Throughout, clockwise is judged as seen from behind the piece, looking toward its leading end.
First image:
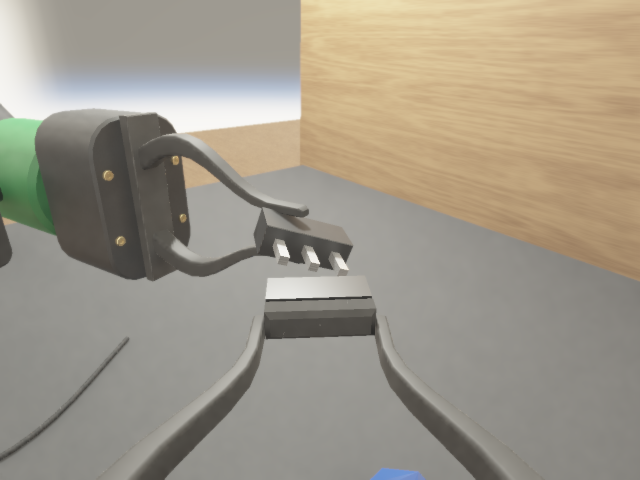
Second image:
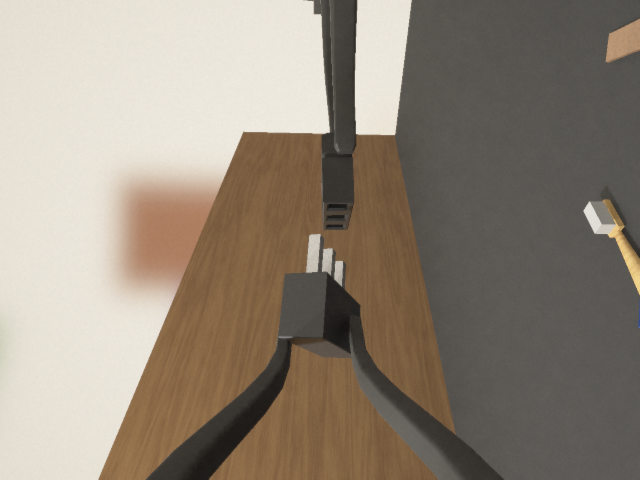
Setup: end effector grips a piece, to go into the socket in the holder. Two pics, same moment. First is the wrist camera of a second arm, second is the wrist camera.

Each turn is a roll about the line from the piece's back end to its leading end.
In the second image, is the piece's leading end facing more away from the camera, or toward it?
Away

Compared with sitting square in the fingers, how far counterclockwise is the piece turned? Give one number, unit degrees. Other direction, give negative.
19

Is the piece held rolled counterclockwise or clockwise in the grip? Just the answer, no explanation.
Counterclockwise
